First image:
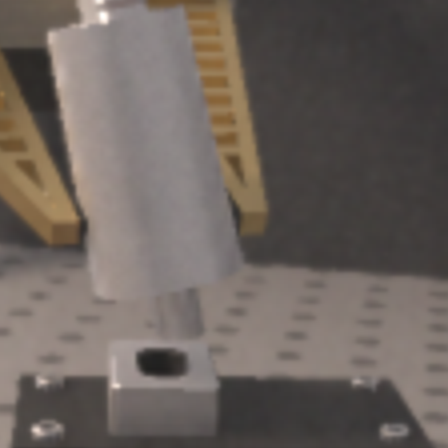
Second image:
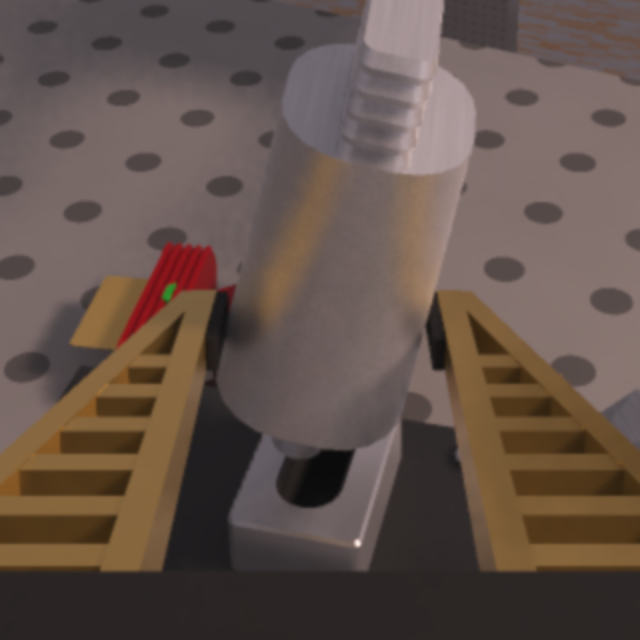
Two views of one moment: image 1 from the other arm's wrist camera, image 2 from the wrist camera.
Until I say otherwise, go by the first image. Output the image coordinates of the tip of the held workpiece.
[179, 332]

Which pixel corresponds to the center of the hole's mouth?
[162, 362]

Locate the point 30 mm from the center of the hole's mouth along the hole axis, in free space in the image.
[168, 179]

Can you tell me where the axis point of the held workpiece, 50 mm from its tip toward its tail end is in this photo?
[114, 18]

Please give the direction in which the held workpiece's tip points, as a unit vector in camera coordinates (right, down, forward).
[0.18, 0.95, 0.24]

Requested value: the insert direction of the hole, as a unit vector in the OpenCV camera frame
[-0.05, 0.96, 0.28]

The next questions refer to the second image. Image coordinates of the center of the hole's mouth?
[318, 459]

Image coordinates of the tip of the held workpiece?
[301, 414]

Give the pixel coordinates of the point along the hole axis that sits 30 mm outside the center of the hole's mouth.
[311, 268]

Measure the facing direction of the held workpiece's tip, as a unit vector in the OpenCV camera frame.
[-0.18, 0.81, 0.55]

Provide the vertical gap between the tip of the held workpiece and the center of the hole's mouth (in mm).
5.6 mm

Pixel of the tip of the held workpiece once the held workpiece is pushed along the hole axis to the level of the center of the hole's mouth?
[303, 447]

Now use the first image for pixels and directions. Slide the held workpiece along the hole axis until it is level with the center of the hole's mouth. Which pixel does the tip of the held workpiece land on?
[178, 365]

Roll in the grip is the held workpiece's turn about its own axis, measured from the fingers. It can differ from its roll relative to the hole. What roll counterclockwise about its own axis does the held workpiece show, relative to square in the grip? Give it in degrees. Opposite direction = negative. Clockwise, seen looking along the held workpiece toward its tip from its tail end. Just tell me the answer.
-7

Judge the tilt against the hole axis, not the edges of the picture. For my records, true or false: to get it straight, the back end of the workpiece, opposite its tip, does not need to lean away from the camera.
True

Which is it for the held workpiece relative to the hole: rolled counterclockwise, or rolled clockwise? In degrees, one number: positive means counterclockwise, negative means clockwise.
+8

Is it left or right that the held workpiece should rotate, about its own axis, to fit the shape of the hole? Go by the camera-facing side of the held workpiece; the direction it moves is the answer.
Left

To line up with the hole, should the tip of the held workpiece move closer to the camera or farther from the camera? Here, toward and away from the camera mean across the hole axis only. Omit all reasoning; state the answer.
Farther

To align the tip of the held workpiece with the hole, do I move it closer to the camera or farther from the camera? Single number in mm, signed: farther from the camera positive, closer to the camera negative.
+1.4

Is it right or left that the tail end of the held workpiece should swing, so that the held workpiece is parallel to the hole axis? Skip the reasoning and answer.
Right
